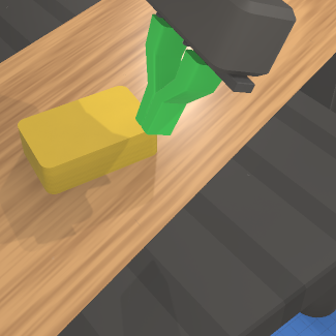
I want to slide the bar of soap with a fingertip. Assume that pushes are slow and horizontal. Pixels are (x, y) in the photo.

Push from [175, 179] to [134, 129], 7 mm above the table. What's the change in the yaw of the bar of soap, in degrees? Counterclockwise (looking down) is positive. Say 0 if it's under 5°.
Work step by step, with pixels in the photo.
In the photo, it goes mostly up.
The center of mass is at [88, 137]. Projected to the push's height, it's at [89, 143].
The push's line passes right of the center of mass.
Pushing up, right of the center of mass, turns it counterclockwise.
Answer: 30
